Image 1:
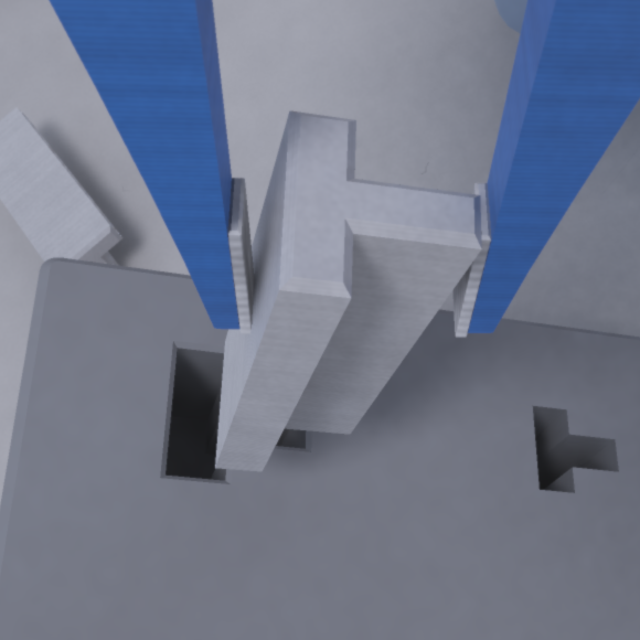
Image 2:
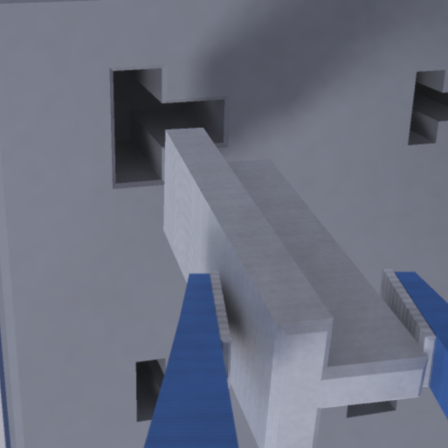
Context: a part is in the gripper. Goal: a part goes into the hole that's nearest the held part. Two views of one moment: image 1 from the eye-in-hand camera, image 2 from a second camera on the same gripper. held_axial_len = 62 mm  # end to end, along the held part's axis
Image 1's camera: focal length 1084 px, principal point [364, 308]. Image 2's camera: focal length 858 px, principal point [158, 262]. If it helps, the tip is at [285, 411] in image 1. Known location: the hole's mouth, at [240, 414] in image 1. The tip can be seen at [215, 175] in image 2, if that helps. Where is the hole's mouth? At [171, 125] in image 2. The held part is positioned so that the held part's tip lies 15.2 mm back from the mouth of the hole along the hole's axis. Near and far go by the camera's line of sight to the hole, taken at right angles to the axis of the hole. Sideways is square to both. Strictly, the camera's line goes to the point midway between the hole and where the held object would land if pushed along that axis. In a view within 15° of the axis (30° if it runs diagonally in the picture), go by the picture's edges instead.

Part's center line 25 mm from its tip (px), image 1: [316, 348]
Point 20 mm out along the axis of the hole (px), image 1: [265, 361]
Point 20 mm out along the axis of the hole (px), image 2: [202, 156]
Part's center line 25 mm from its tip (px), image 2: [257, 241]
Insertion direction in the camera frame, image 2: [-0.24, -0.40, 0.89]
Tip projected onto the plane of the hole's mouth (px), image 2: [191, 151]
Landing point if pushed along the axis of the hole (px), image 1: [264, 448]

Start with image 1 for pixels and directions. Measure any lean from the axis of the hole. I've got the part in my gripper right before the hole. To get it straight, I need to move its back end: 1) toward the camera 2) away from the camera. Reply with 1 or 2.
2

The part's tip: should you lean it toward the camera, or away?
toward

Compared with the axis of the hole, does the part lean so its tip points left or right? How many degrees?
1 degree right

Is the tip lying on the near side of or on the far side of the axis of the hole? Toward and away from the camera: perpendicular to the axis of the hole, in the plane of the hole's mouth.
Near side

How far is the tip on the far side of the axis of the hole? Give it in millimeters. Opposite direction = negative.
-3.3
